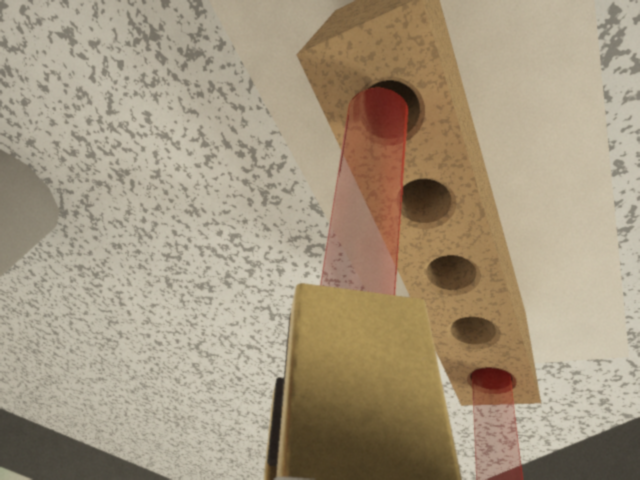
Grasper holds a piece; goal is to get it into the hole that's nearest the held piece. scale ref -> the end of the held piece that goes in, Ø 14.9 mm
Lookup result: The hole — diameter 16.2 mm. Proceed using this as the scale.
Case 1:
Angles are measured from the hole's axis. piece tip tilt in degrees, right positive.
-7.4
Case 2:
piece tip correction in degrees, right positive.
7.4
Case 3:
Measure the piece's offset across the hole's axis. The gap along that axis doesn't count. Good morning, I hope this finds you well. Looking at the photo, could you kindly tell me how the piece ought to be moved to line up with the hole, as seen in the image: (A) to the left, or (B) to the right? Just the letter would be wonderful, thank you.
B
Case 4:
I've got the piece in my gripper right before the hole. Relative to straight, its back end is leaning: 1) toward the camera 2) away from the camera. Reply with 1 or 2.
2
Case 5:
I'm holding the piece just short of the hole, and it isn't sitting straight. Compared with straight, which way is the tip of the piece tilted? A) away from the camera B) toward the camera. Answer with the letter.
B
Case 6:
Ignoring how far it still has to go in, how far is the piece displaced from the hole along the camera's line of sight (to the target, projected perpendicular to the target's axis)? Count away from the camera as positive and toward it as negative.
-2.2 mm
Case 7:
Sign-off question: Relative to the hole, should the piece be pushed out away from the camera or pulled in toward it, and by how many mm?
Out away from the camera, 2.2 mm
